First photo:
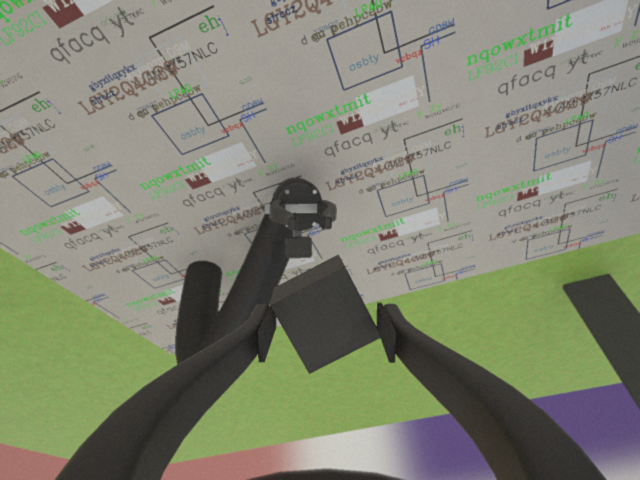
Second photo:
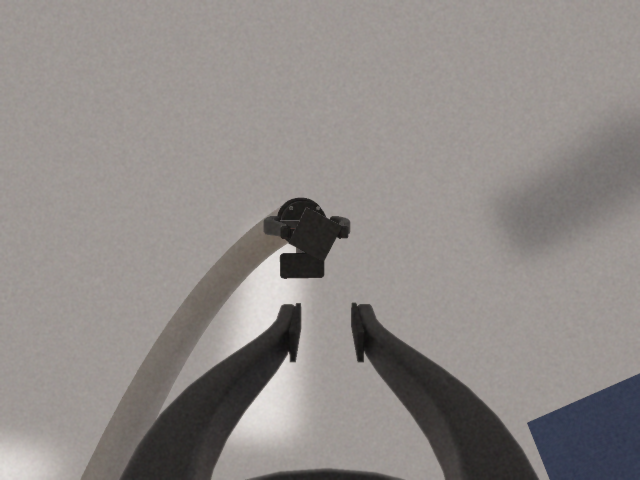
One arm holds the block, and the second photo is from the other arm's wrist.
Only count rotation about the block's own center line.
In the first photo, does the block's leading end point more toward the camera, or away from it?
Away
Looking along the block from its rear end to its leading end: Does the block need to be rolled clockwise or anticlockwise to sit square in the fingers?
Clockwise
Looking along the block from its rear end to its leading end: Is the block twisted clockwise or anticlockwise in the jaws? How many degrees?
Anticlockwise, 26.9°
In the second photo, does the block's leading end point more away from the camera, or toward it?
Toward
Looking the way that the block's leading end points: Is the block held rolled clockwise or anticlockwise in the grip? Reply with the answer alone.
Anticlockwise
